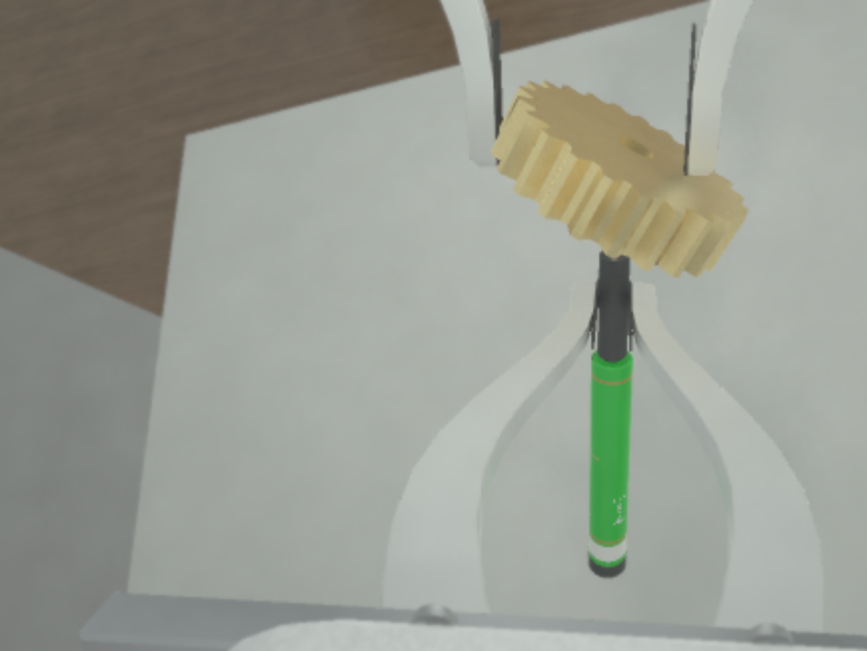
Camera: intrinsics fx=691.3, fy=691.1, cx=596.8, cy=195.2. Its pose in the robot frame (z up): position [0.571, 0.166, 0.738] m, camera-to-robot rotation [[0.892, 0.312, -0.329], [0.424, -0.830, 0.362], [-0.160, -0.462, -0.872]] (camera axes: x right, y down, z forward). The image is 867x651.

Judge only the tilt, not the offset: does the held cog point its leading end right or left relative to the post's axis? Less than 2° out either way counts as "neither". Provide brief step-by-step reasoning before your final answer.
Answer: Leading end at (606, 197)
10 mm back along its center line: (628, 159)
If it were straight, that would be at (607, 153)
The difference has a component of 21.2 px right
At about 4.71 px/mm, that's 21.2 / 4.71 = 4.5 mm
Its back end leans asin(4.5 / 10) = 27° that way, so its leading end points left
Final answer: Left
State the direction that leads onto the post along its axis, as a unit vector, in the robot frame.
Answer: [0.17, -0.66, -0.74]
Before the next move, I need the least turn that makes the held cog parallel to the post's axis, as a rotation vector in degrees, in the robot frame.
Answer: [9, -18, 18]
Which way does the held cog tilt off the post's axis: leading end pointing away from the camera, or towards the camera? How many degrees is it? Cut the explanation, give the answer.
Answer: Away, 2°
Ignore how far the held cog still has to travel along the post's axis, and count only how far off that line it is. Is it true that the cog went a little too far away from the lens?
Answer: No
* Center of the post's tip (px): (614, 251)
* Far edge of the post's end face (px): (614, 246)
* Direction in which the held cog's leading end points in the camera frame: [-0.46, 0.82, 0.34]
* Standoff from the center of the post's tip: 21.7 mm
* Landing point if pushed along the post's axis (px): (605, 286)
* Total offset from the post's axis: 19.4 mm
